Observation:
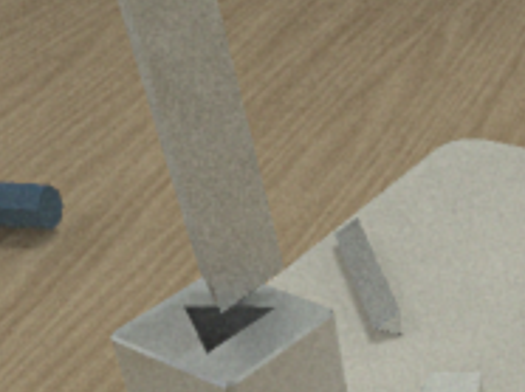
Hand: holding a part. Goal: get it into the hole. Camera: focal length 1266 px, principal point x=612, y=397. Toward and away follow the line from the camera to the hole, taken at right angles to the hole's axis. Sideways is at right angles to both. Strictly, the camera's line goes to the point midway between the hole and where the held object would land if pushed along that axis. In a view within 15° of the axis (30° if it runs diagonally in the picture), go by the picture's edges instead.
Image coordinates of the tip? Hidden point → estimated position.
x=236, y=286
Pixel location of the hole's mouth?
x=222, y=321
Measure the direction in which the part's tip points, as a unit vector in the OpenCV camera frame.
[0.04, 0.77, 0.64]
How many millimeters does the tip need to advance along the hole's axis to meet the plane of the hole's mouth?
2.0 mm
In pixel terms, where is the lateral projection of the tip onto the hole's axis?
x=219, y=308
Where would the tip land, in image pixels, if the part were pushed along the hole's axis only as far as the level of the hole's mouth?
x=239, y=299
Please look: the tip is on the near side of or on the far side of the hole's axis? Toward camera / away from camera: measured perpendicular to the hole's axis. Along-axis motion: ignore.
far side
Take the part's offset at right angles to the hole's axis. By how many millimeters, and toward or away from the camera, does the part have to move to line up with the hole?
4.4 mm toward the camera.
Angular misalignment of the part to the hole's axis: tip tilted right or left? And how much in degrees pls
right, 2°
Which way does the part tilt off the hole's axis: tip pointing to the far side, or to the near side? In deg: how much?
far side, 2°
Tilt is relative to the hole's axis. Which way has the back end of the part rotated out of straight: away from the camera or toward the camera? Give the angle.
Toward the camera, 2°
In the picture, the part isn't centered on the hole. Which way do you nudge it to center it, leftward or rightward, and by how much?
Leftward, 2.6 mm
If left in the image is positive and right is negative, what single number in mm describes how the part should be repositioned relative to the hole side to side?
+2.6 mm
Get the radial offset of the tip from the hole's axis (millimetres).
5.1 mm
